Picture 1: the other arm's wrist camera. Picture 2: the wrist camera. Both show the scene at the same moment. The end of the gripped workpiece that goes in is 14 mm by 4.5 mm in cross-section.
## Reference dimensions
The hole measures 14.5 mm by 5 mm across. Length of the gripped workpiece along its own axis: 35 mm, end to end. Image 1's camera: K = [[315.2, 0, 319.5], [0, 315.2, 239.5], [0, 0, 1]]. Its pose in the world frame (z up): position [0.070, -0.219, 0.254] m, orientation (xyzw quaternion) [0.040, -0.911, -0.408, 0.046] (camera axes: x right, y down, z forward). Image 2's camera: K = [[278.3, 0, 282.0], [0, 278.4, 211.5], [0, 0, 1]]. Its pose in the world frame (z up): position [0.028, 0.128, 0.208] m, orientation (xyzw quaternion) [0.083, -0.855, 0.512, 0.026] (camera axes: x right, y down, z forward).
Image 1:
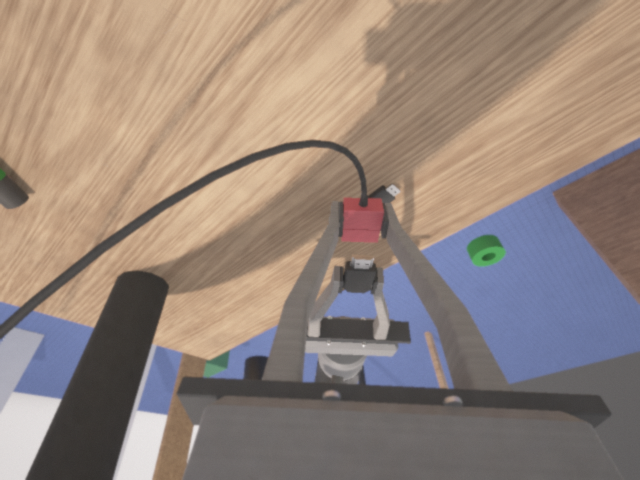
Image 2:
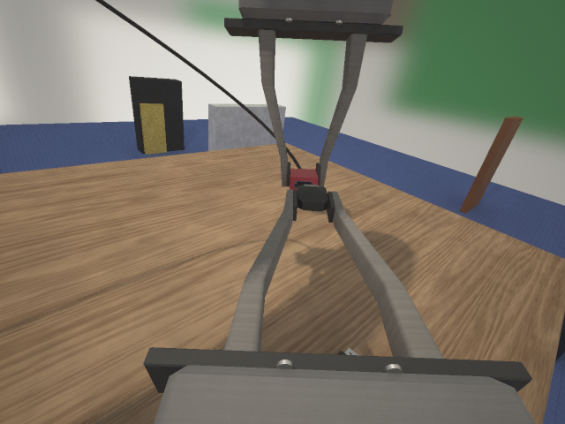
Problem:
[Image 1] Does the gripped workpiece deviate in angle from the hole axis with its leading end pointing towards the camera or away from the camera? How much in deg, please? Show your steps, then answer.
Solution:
Leading end at [363, 257]
30 mm back along its center line: [356, 285]
If it were straight, that would be at [358, 285]
The difference has a component of 0.3 px towards the camera
At about 1.12 px/mm, that's 0.3 / 1.12 = 0.3 mm
Its rear end leans asin(0.3 / 30) = 1° that way, so its leading end points away from the camera
=> Away, 1°
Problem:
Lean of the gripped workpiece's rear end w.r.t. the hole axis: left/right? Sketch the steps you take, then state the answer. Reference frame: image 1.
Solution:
Leading end at [363, 257]
30 mm back along its center line: [356, 285]
If it were straight, that would be at [358, 285]
The difference has a component of 1.6 px left
At about 1.42 px/mm, that's 1.6 / 1.42 = 1.1 mm
Its rear end leans asin(1.1 / 30) = 2° that way, so its leading end points right
=> Left
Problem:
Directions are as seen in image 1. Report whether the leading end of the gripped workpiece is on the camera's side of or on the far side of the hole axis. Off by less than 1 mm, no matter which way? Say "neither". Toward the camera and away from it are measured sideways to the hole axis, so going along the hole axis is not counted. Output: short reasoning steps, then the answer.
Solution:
Image 1: leading end at [363, 257], hole at [359, 234]
Image 2: leading end at [310, 187], hole at [303, 184]
Let g be the gap along the axis, d the offset away from image 1's camera, and s the offset to the right in image 1
s ≈ 4.6 mm
In image 1 it looks 14.0 mm out along the axis: 0.72 g - 0.69 d + 0.01 s = 14.0
In image 2 it looks 2.8 mm out along the axis: 0.34 g + 0.94 d + 0.06 s = 2.8
Solving: g = 16.3 mm, d = -3.2 mm
=> Camera's side
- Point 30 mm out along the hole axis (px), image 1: [354, 266]
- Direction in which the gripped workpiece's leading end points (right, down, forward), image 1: [0.05, -0.71, -0.71]
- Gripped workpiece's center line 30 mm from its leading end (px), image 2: [312, 203]
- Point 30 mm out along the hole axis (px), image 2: [306, 199]
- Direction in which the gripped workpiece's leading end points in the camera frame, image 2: [0.05, -0.42, 0.90]
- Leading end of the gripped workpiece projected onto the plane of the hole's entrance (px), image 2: [309, 180]
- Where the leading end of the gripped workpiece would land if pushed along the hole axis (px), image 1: [366, 239]
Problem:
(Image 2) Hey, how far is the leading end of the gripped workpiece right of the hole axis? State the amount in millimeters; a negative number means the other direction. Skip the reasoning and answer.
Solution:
4.9
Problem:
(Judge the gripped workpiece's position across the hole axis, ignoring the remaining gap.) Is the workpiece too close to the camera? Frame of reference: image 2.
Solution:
Yes.
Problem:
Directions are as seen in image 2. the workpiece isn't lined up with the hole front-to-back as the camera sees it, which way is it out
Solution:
forward, toward the camera
